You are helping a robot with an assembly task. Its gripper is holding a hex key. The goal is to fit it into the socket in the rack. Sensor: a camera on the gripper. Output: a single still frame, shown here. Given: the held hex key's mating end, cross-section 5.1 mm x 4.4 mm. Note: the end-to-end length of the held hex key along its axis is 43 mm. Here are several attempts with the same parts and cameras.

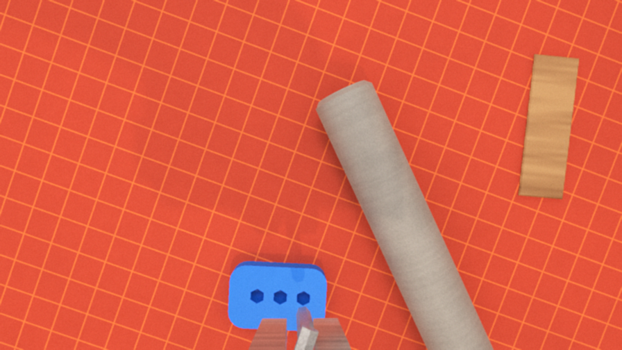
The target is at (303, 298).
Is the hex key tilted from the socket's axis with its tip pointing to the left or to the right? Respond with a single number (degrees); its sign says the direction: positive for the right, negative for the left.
-1
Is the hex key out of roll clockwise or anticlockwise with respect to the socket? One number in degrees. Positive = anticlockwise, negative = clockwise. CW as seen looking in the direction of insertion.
-16
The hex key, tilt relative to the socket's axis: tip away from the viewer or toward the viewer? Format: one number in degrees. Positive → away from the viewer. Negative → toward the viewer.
12
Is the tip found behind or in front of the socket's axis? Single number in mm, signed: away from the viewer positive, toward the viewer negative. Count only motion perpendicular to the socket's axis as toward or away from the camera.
-0.3

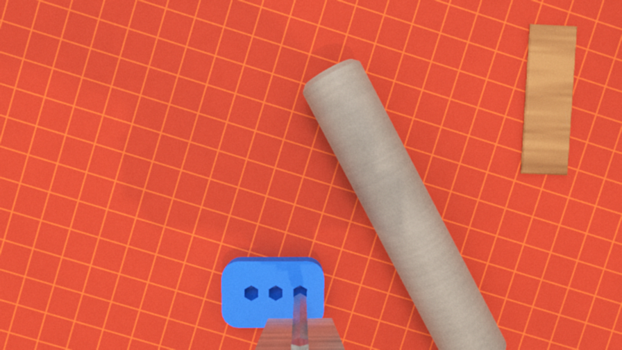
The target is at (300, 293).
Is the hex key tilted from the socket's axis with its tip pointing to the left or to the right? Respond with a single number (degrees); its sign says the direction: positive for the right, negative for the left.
0
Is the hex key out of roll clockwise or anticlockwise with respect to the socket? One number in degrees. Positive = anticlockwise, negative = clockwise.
0
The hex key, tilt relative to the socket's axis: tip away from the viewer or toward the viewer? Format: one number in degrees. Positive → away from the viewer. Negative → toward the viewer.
0
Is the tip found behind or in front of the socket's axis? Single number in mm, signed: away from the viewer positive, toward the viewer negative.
0.0

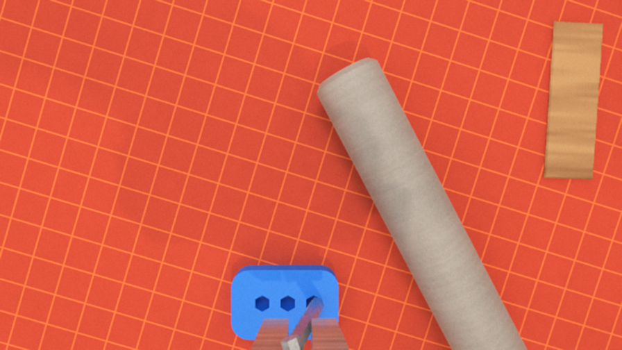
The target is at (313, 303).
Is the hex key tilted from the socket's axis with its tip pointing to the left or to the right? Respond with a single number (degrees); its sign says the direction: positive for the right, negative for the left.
11
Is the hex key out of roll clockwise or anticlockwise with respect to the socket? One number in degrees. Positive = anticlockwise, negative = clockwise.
20
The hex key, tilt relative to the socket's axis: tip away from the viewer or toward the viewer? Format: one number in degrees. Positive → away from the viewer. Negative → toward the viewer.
4

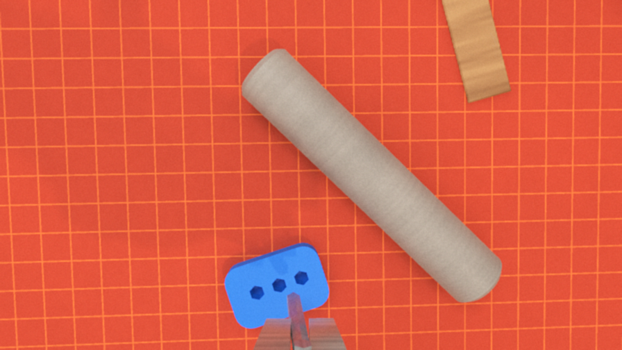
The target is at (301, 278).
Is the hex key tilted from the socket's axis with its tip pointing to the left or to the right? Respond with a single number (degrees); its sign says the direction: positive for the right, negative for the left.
-3
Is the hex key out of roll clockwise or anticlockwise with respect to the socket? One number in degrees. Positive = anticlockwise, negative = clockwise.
-21
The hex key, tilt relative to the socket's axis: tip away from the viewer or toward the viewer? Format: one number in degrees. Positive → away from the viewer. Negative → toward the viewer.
-1
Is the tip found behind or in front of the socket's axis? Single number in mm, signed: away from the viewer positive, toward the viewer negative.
2.8
